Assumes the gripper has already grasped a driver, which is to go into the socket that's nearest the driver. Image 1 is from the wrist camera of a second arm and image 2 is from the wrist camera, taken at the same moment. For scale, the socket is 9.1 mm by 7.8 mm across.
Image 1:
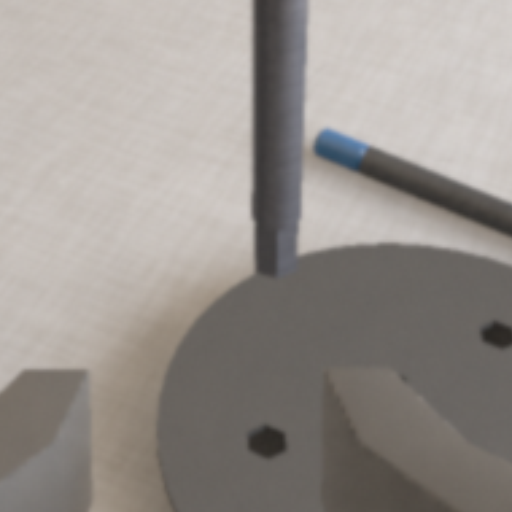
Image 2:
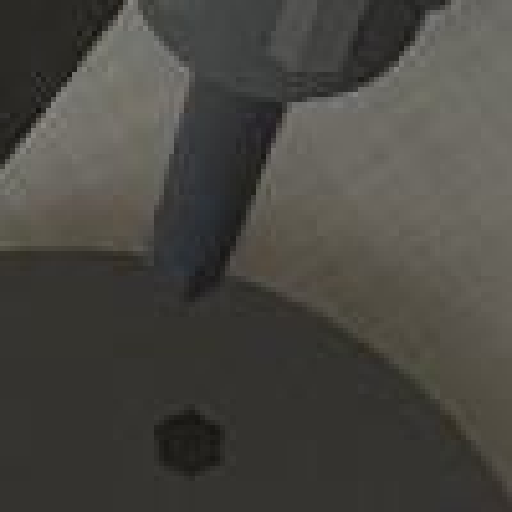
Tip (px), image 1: [275, 266]
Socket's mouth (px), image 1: [266, 441]
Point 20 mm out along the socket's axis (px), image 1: [277, 376]
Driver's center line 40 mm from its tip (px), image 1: [279, 44]
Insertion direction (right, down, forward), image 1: [-0.05, 0.70, 0.71]
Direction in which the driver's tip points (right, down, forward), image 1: [0.03, 0.79, 0.61]
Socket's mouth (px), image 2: [190, 443]
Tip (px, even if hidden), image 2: [182, 267]
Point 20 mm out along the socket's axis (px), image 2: [182, 390]
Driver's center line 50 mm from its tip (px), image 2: [258, 34]
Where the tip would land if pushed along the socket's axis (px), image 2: [200, 417]
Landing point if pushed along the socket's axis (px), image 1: [250, 443]

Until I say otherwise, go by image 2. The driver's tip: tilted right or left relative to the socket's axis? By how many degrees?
Left, 9°

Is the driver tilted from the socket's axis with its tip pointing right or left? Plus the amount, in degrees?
Left, 9°

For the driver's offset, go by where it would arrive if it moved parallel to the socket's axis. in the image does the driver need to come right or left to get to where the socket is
left

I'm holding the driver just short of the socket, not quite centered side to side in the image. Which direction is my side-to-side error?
Rightward.

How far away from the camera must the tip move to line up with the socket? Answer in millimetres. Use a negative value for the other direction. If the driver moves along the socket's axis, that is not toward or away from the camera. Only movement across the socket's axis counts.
-3.0

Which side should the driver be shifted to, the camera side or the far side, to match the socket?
The camera side, 3.0 mm.
